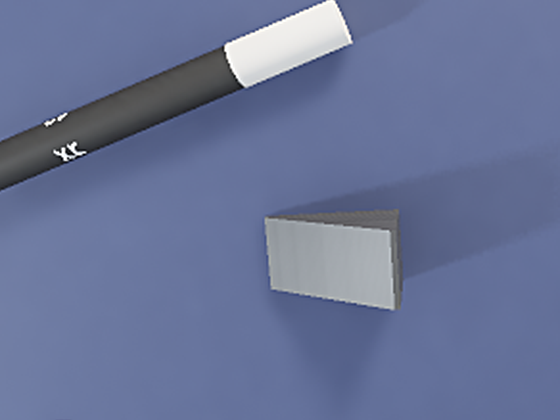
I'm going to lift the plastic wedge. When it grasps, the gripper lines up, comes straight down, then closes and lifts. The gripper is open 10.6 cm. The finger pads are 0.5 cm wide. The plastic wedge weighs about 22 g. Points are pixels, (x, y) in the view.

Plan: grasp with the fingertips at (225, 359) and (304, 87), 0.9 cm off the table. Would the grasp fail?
Yes
